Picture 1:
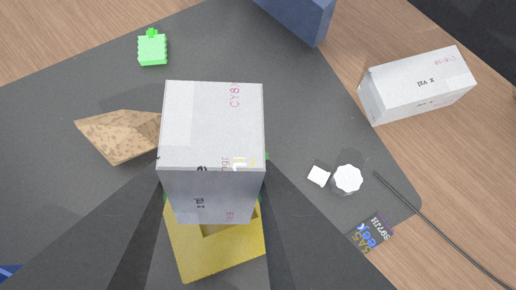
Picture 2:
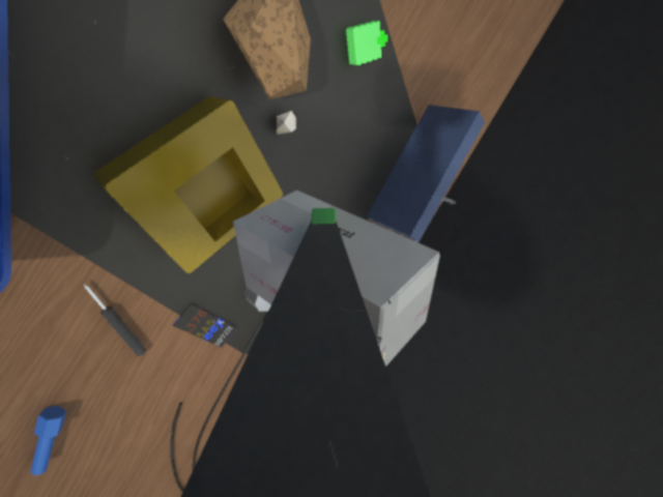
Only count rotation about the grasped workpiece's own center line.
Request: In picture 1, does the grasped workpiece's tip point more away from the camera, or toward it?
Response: away
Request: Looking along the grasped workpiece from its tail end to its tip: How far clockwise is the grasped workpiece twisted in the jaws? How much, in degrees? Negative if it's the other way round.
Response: 0
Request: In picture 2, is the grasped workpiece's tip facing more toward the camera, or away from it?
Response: away
